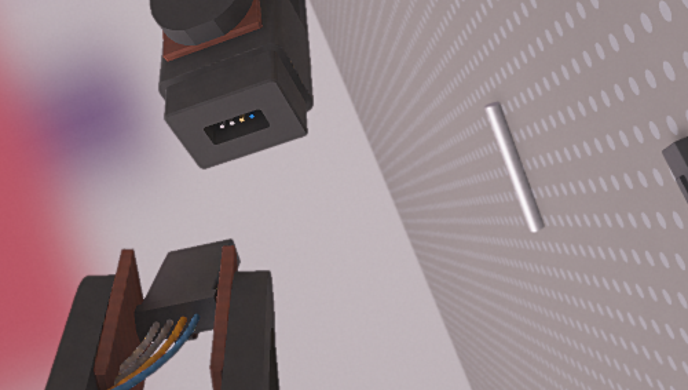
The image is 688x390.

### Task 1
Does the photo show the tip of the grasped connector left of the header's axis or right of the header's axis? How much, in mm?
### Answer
Left, 5 mm
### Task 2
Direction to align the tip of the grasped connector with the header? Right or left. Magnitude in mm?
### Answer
Right, 5 mm
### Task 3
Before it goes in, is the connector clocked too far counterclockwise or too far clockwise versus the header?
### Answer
clockwise
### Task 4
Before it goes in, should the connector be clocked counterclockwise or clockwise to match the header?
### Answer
counterclockwise
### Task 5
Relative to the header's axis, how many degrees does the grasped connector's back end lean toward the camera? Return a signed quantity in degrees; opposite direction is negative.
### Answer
+22
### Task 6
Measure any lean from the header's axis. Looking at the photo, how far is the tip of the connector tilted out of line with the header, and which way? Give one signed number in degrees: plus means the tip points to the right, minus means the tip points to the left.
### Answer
11°
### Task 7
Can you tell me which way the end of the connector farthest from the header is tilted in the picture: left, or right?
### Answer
Left
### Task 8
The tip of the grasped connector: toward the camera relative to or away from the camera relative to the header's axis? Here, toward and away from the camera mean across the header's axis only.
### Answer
Toward
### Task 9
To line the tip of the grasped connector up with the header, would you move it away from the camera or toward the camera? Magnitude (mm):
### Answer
Away, 2 mm
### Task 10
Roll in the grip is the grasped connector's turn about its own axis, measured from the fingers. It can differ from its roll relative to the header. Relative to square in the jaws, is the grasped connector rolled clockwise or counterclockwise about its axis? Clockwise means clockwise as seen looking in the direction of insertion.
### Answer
Counterclockwise
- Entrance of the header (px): [236, 127]
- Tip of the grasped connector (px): [204, 256]
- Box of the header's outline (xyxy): [202, 108, 271, 145]
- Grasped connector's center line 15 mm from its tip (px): [181, 310]
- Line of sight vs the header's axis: 45°
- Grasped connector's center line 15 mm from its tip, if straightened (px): [201, 341]
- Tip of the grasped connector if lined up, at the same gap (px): [235, 263]
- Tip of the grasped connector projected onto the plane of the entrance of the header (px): [209, 120]
